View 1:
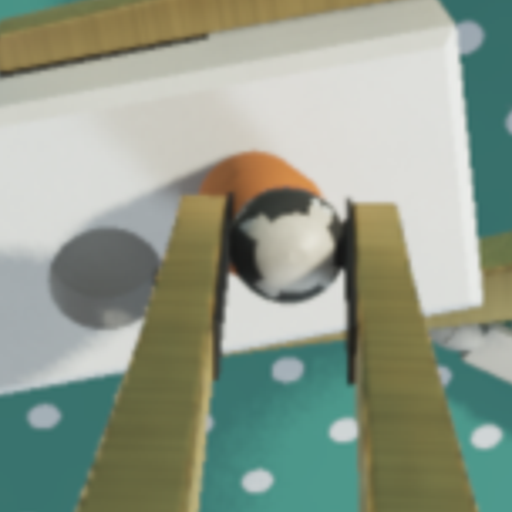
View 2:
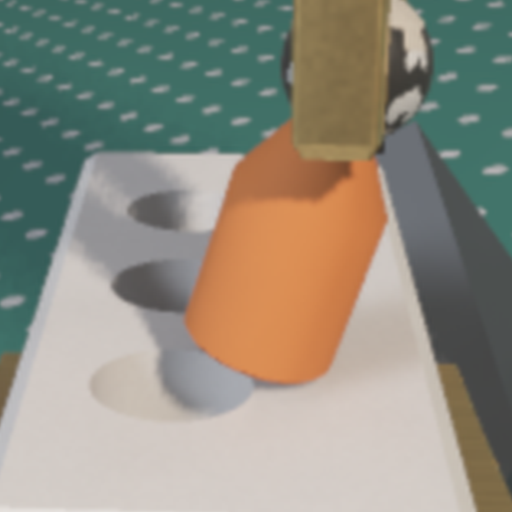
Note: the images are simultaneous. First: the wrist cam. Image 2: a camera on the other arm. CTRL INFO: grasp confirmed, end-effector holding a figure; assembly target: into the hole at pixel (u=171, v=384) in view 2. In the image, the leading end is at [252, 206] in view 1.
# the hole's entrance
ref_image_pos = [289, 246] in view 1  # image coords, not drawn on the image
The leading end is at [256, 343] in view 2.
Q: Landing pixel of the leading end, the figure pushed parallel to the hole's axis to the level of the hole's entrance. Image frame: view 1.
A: [250, 198]
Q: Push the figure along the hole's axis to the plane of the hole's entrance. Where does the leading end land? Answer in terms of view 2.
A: [256, 367]
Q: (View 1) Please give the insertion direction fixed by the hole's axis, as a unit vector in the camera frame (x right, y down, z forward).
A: [-0.09, -0.40, 0.91]
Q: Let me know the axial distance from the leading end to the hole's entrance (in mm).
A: 2.5
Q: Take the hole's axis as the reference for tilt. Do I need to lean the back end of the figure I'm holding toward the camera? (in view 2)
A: No.
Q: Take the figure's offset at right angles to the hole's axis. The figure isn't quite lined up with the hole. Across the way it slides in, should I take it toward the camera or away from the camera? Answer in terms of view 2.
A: toward
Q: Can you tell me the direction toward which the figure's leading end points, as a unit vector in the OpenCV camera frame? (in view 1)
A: [-0.12, -0.13, 0.98]
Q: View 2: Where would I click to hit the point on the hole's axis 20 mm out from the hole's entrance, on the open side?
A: [173, 171]
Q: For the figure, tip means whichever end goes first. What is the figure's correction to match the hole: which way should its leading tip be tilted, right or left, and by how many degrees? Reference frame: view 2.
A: Right, 15.8 degrees
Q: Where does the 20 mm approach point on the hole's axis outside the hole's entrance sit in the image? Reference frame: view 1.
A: [312, 322]
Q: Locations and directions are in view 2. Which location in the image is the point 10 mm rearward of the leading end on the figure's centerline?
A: [290, 248]
